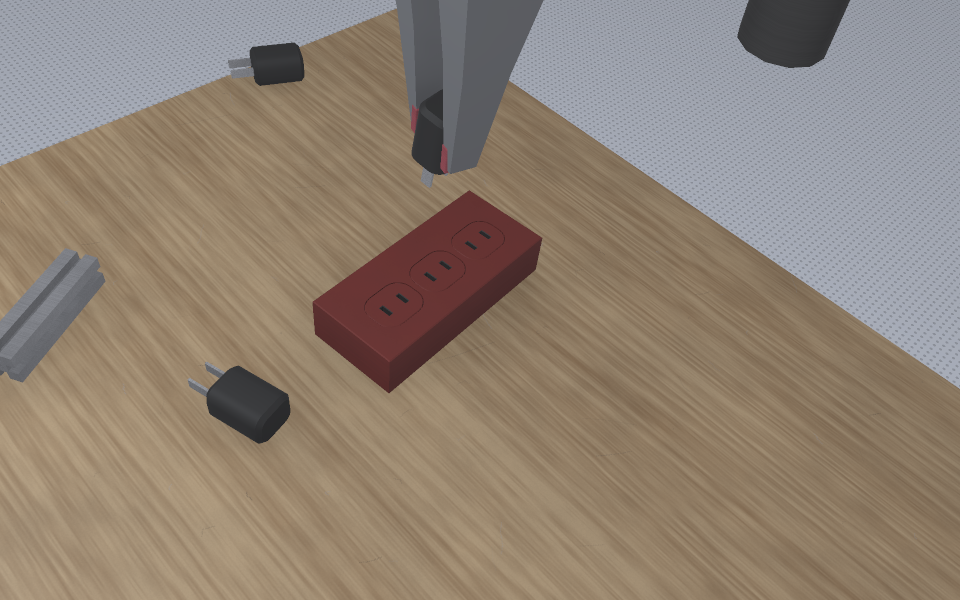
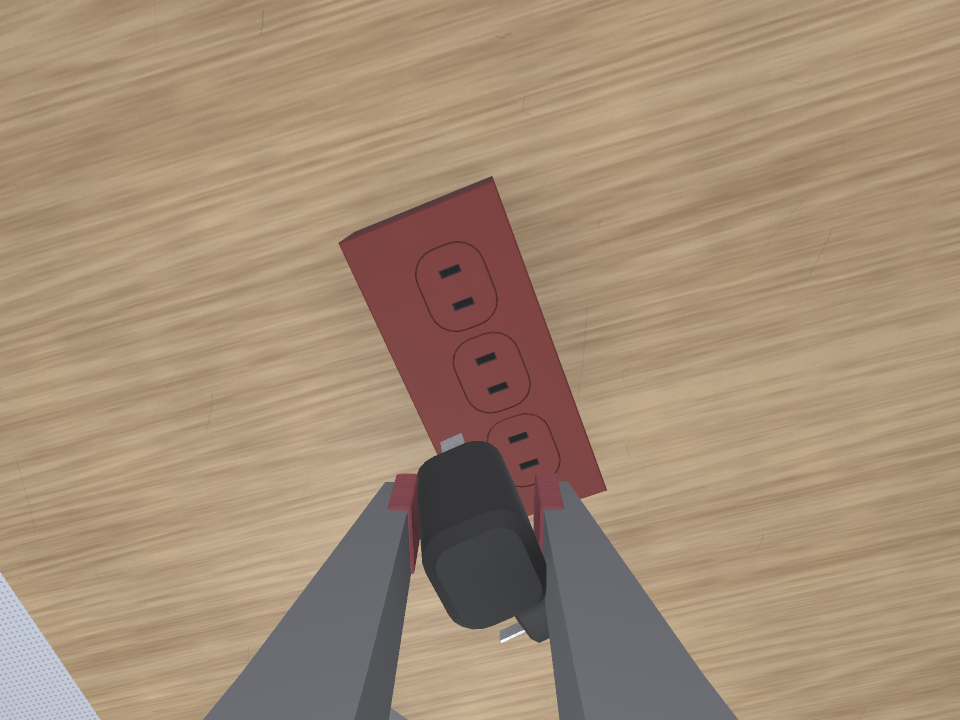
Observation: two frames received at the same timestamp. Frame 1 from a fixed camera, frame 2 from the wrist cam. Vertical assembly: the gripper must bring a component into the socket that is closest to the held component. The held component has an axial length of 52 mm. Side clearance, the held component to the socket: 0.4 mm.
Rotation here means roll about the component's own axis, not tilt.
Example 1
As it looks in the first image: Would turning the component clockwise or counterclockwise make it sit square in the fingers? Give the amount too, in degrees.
clockwise, 22°
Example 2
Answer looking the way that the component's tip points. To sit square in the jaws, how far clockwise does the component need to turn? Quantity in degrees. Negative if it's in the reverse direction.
22
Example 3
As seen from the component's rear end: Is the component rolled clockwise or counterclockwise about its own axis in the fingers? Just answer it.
counterclockwise
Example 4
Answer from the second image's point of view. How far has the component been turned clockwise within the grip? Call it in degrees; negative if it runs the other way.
-22
